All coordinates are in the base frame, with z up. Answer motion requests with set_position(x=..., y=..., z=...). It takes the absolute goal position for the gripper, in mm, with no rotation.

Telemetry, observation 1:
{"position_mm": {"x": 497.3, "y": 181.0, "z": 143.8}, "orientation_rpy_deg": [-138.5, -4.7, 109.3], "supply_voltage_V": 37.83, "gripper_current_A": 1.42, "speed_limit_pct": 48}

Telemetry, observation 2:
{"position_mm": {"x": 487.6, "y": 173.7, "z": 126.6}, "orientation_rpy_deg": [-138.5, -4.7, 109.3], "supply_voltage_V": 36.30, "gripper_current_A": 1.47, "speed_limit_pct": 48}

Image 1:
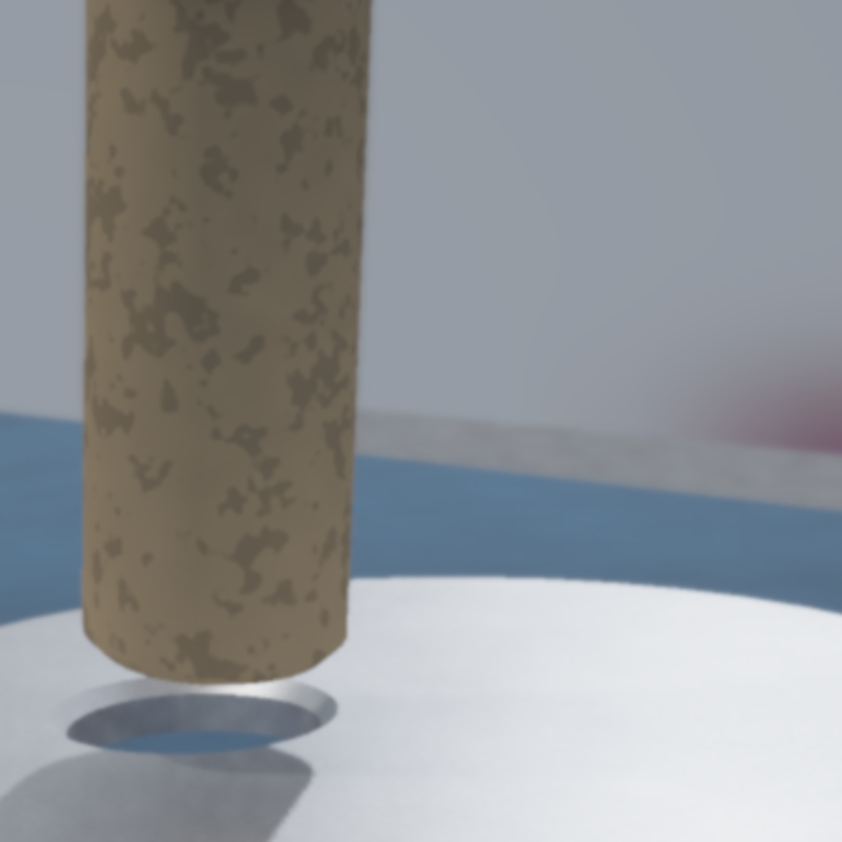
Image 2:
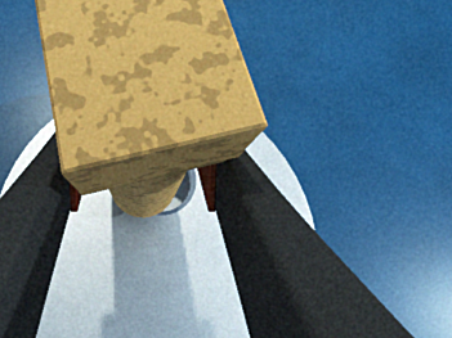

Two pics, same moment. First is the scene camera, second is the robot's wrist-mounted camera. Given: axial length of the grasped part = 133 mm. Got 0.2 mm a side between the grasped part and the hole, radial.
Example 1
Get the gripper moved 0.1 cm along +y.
set_position(x=487.6, y=174.7, z=126.6)
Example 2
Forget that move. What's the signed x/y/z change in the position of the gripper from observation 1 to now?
{"x": -9.7, "y": -7.3, "z": -17.2}
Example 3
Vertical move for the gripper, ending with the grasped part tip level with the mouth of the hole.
set_position(x=487.6, y=173.7, z=116.3)
